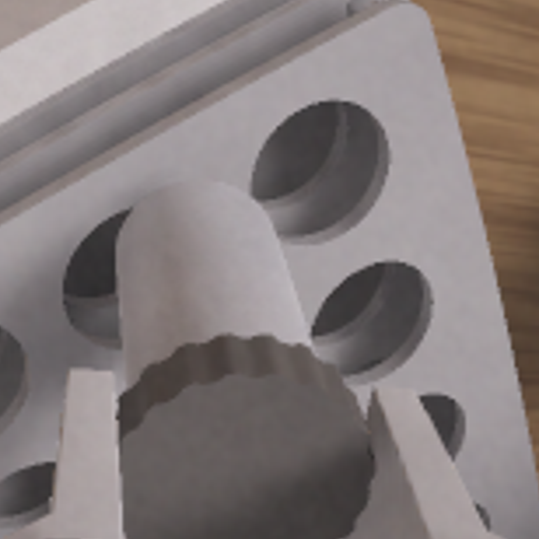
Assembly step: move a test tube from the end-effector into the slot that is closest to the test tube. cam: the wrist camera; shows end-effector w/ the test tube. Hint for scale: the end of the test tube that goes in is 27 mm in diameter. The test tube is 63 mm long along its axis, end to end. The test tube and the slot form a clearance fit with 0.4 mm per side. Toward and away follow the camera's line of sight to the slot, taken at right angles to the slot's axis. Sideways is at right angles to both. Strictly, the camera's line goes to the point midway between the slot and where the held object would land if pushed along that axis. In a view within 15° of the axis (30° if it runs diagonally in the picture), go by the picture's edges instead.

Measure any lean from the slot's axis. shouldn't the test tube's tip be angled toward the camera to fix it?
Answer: yes

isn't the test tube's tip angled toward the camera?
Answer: no

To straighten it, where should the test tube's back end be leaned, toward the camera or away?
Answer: It should be leaned away from the camera.

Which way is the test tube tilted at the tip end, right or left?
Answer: Right

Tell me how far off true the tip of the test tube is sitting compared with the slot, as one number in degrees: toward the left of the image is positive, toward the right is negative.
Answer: -14°

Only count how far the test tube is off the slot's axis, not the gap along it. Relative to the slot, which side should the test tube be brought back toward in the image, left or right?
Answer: Left
